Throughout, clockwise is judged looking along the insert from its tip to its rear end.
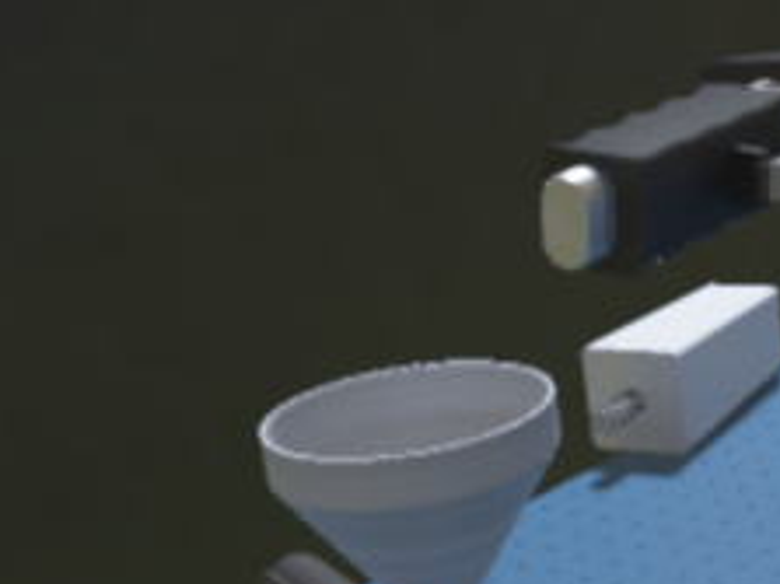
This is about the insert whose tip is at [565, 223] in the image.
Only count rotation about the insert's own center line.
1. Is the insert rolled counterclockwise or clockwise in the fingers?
Clockwise
